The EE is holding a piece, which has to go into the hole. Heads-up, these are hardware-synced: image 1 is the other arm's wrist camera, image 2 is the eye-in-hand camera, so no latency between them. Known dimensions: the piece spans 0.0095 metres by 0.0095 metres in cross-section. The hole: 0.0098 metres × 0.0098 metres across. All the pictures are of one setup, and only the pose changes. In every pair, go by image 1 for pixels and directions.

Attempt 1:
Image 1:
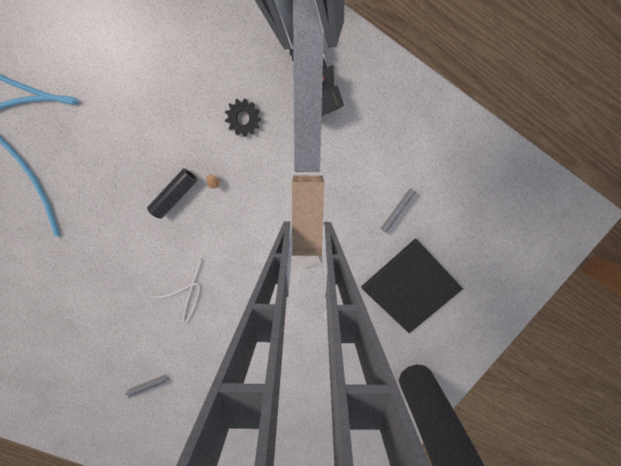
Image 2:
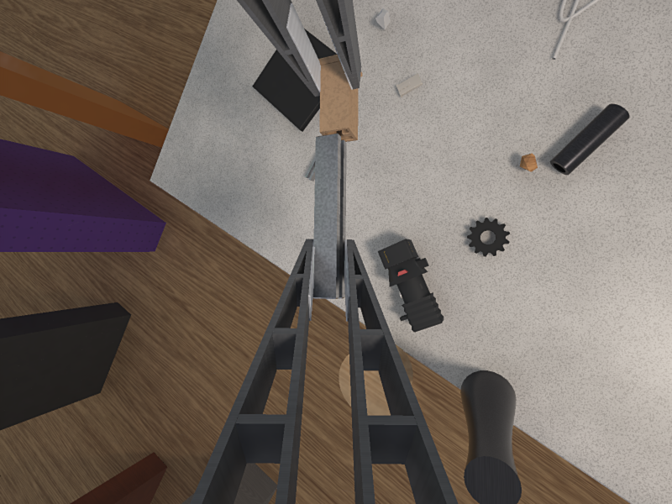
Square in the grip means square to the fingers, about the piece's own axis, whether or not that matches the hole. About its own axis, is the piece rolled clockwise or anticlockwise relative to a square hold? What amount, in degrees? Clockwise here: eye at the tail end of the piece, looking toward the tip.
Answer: anticlockwise, 23°
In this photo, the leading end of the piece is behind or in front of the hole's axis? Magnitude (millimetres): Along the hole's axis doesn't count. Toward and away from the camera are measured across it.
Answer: in front, 10.4 mm
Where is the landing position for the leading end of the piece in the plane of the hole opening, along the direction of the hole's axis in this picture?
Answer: (306, 184)

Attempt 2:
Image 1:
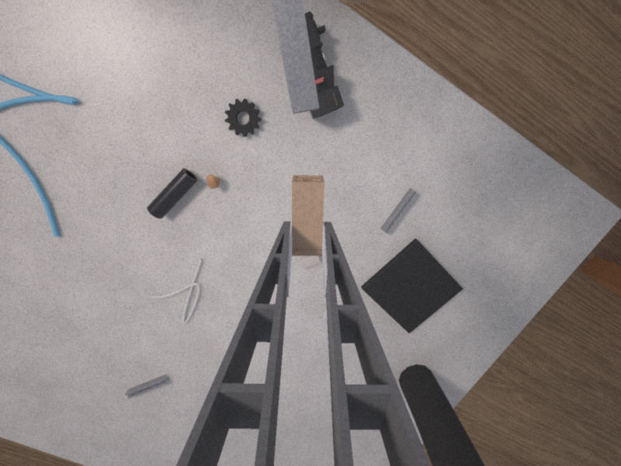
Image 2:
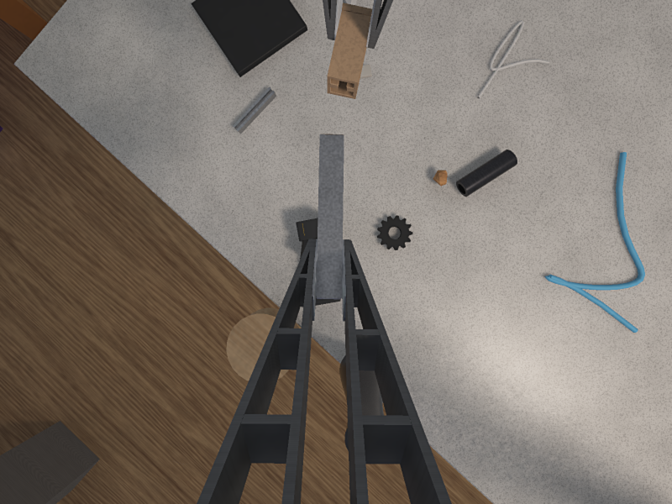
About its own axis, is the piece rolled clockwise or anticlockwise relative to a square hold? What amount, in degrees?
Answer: 0°
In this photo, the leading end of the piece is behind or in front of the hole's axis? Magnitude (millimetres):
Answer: in front, 8.3 mm
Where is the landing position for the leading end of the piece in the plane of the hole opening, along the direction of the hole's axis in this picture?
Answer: (305, 183)

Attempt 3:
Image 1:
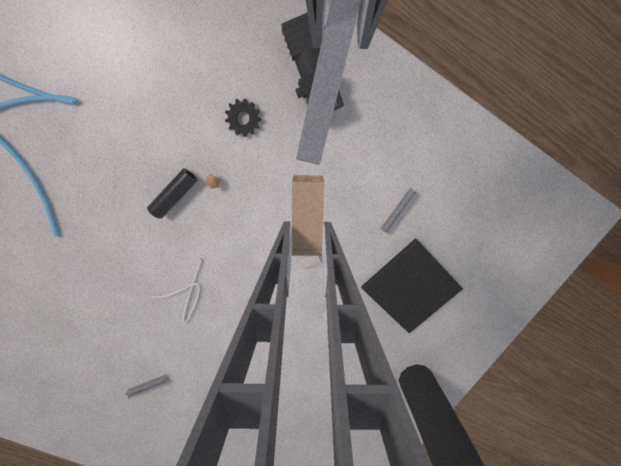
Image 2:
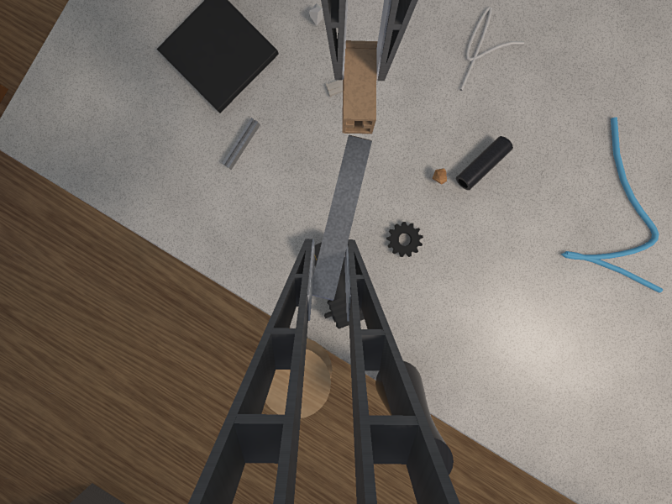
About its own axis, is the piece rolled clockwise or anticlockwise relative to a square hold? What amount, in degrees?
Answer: 0°
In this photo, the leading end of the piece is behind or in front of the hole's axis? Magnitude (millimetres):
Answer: in front, 3.6 mm
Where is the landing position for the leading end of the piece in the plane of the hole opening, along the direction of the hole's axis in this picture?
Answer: (307, 180)

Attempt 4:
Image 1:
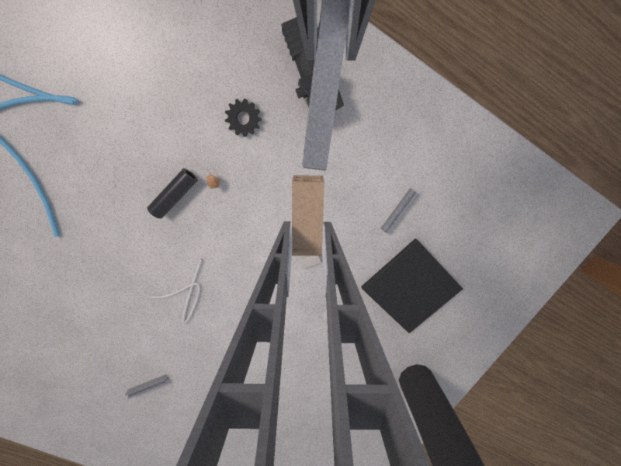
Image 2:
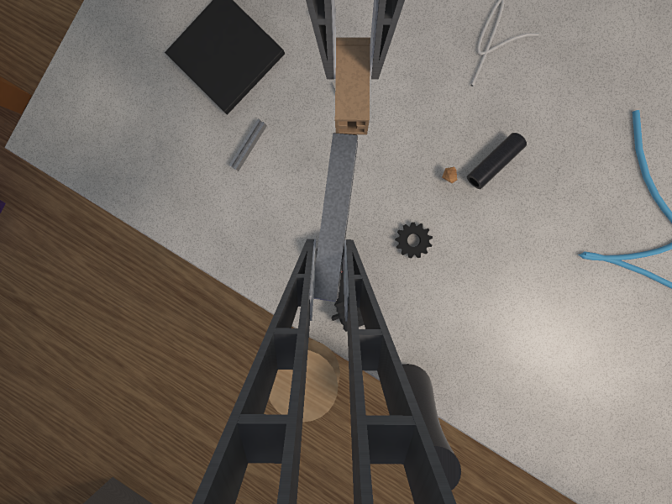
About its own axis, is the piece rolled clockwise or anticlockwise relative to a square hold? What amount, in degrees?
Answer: anticlockwise, 6°
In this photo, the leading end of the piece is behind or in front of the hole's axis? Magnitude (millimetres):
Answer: in front, 1.2 mm
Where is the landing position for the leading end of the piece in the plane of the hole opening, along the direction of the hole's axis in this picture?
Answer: (313, 179)

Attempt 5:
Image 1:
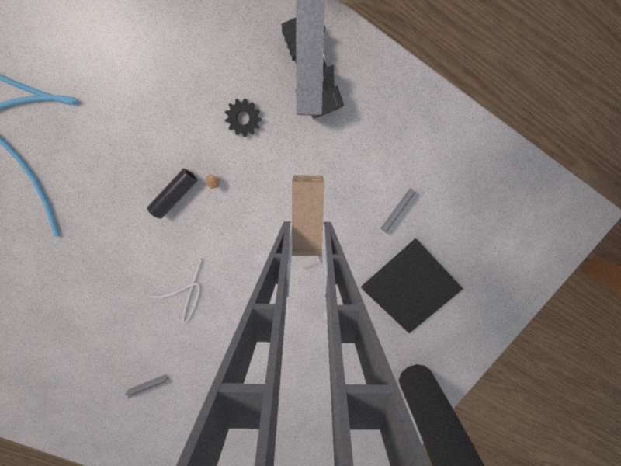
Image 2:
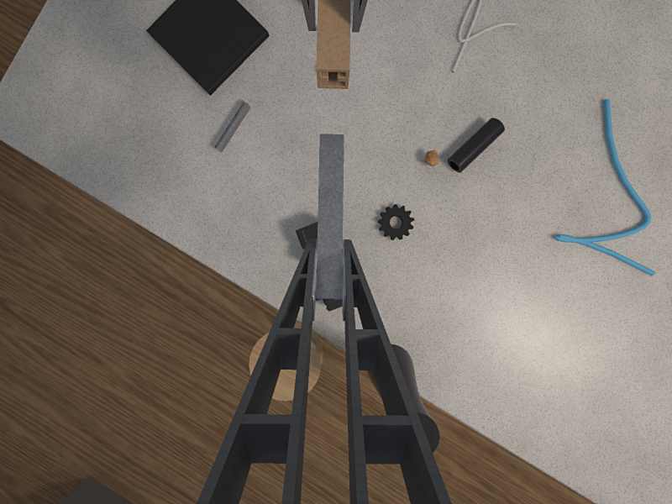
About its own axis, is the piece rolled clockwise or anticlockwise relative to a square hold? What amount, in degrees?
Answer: 0°
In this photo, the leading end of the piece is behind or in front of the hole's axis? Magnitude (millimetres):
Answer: 0.0 mm
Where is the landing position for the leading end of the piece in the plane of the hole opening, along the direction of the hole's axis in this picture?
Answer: (308, 178)
